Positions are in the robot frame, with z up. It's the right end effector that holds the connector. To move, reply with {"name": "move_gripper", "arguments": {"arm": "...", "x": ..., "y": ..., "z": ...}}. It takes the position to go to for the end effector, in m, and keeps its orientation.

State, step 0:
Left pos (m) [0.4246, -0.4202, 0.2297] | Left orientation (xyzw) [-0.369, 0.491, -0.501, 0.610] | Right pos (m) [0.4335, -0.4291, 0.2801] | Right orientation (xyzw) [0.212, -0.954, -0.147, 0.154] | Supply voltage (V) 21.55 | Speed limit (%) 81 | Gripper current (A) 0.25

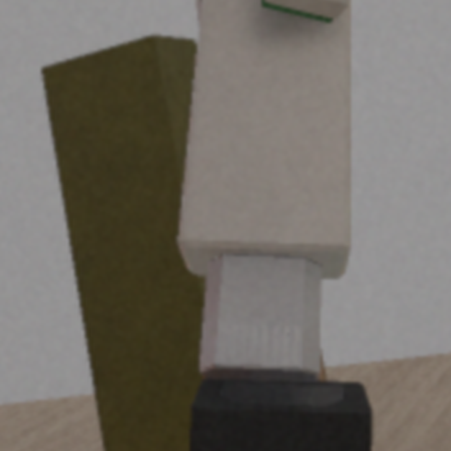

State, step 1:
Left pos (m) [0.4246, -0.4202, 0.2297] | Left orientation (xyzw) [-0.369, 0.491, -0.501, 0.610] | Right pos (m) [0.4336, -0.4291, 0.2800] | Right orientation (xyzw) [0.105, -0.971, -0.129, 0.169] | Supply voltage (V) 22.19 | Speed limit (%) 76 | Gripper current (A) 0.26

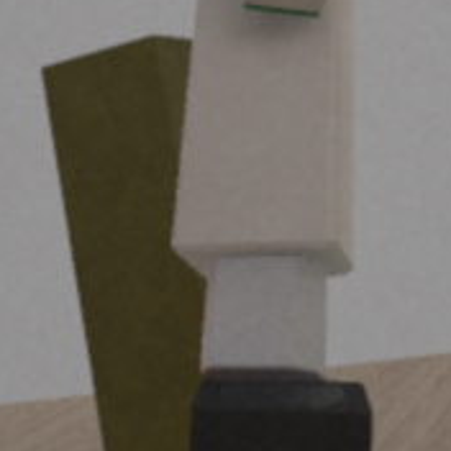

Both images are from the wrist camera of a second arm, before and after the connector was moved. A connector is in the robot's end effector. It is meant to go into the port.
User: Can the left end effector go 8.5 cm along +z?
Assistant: {"name": "move_gripper", "arguments": {"arm": "left", "x": 0.4246, "y": -0.4202, "z": 0.3147}}

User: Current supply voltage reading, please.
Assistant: 22.19 V
